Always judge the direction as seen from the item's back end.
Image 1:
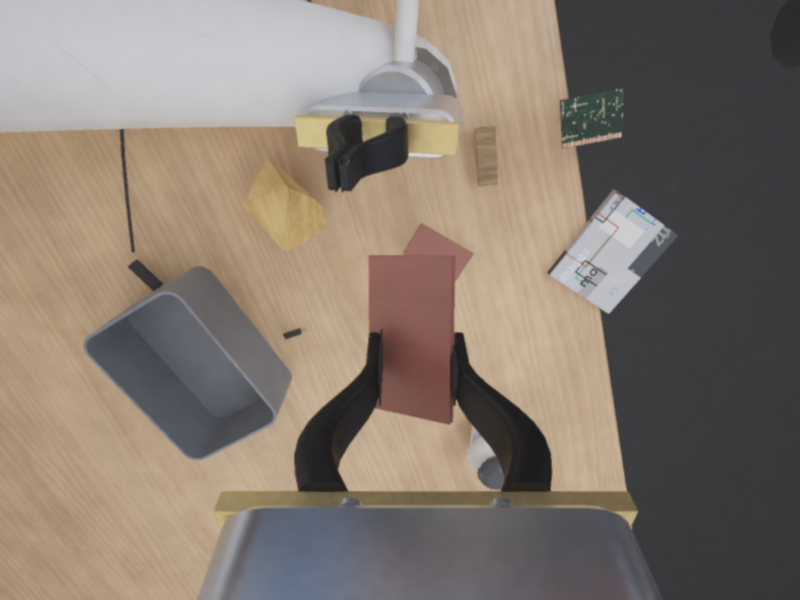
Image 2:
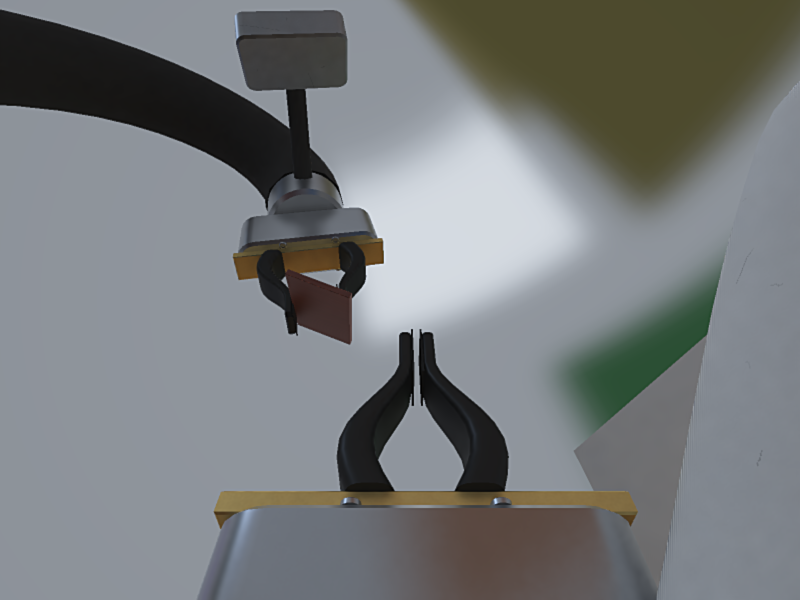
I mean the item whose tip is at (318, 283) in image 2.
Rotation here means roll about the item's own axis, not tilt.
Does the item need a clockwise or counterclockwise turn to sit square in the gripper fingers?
clockwise

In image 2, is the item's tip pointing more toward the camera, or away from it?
toward
